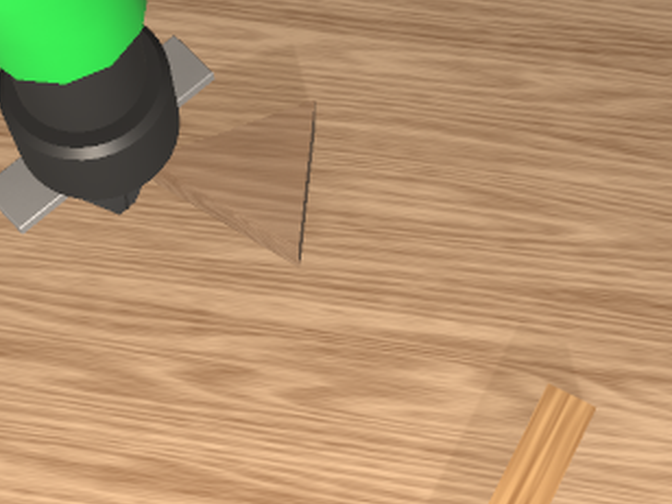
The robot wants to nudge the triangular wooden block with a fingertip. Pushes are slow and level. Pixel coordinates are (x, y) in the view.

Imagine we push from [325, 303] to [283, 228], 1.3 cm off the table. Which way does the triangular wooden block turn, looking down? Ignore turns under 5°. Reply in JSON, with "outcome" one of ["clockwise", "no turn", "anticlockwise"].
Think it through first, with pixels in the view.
In the view, it goes mostly up.
The center of mass is at [255, 179].
The push's line passes through the center of mass.
Pushing up, through the center of mass, slides it with almost no turn.
Answer: {"outcome": "no turn"}
